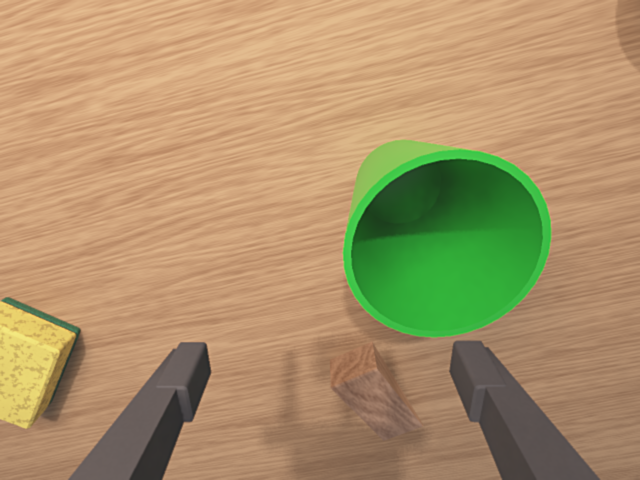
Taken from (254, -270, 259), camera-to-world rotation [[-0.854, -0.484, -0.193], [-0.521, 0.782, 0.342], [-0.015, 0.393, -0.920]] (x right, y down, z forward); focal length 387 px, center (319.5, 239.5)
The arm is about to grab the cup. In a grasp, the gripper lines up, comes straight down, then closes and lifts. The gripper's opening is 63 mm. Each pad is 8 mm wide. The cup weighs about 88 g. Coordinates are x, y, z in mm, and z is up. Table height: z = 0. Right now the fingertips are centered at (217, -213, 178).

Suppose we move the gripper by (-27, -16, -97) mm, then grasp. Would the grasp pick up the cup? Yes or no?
Yes

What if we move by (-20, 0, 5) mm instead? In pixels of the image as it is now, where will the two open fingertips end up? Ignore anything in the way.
(273, 401) and (515, 400)

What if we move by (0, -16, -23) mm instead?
(253, 270) and (462, 268)

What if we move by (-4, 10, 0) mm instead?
(206, 388) and (437, 388)

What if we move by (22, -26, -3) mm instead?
(174, 235) and (440, 232)

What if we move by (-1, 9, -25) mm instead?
(221, 326) and (412, 325)

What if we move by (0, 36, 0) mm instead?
(158, 440) and (371, 440)

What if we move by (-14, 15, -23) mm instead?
(247, 358) and (434, 357)

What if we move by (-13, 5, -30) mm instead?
(262, 326) and (445, 324)
